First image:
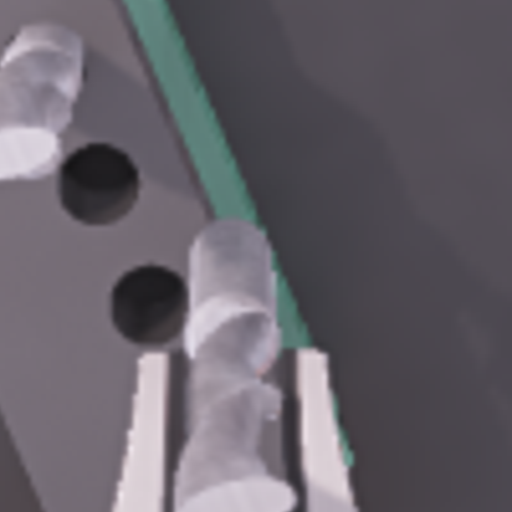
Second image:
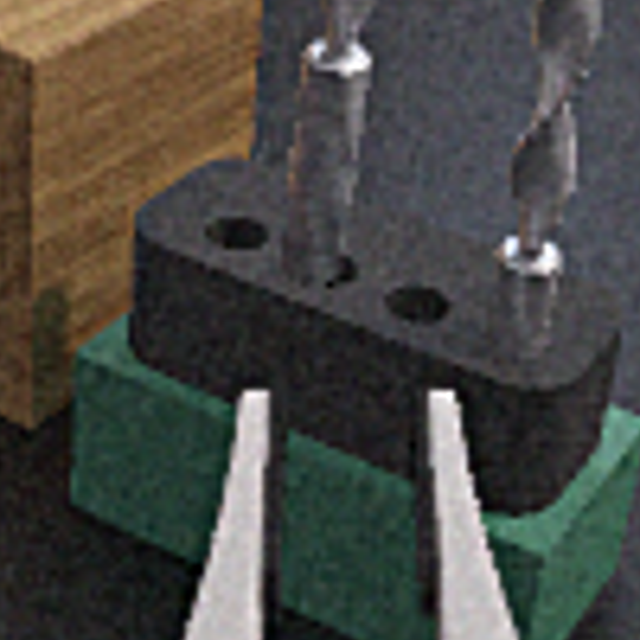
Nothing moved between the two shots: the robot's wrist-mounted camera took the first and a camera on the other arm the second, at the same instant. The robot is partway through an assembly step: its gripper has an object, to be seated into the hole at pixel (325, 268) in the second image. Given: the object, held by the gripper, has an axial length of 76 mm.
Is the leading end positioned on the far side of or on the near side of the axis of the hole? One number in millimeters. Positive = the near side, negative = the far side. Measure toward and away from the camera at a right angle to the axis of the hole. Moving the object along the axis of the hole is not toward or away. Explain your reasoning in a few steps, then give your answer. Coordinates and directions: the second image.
The second image: leading end at x=309, y=272, hole at x=325, y=268
The first image: leading end at x=231, y=254, hole at x=150, y=305
Let g be the gap along the axis, d the offset away from the second image's camera, and s the offset to the right in the second image
s ≈ -2.3 mm
In the second image it looks -0.8 mm out along the axis: 0.84 g + 0.54 d = -0.8
In the first image it looks 9.1 mm across the axis (right is positive): -0.63 d - 0.77 s = 9.1
Solving: g = 6.5 mm, d = -11.6 mm
Answer: 11.6

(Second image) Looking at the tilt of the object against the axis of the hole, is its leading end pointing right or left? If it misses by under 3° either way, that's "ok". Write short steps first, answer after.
Leading end at x=309, y=272
30 mm back along its center line: x=334, y=79
If it were straight, that would be at x=327, y=81
The difference has a component of 6.7 px right
At about 7.6 px/mm, that's 6.7 / 7.6 = 0.9 mm
Its back end leans asin(0.9 / 30) = 2° that way, so its leading end points left
Answer: ok

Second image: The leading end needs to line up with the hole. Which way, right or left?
right
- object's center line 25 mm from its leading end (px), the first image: x=232, y=315
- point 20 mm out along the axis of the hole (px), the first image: x=150, y=356
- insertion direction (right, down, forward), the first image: [-0.03, -0.05, 1.00]
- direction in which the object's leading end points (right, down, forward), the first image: [0.01, -0.05, 1.00]
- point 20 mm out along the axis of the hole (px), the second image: x=337, y=149
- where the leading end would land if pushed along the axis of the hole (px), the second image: x=305, y=310
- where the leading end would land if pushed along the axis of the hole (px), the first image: x=229, y=241

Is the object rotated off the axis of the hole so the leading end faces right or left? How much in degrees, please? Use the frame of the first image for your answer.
2° right
